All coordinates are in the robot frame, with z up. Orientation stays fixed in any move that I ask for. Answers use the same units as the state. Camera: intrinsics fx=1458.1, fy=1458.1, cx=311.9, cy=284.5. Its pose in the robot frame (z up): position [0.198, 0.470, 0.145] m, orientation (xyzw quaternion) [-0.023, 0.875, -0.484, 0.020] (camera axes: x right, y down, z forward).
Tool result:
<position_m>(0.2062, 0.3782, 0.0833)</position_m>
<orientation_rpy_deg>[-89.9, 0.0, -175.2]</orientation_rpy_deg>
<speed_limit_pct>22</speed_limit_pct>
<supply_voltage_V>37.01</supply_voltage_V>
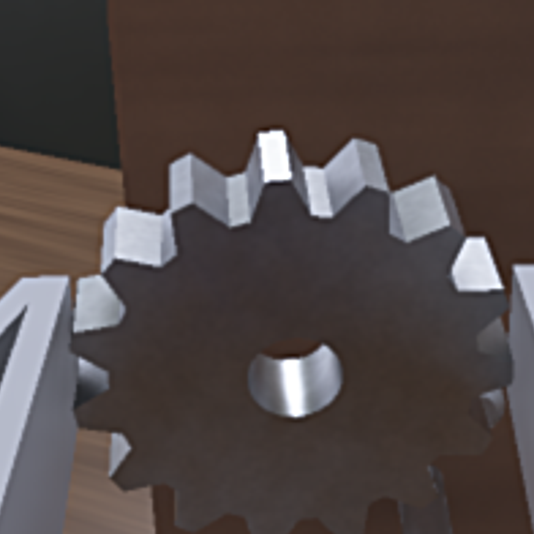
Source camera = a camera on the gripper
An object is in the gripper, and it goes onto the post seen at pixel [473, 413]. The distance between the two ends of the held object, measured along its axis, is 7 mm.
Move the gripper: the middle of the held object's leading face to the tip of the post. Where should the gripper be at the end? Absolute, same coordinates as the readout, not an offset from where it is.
(0.1907, 0.3679, 0.0672)

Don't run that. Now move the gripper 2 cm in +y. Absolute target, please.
(0.2062, 0.3982, 0.0833)
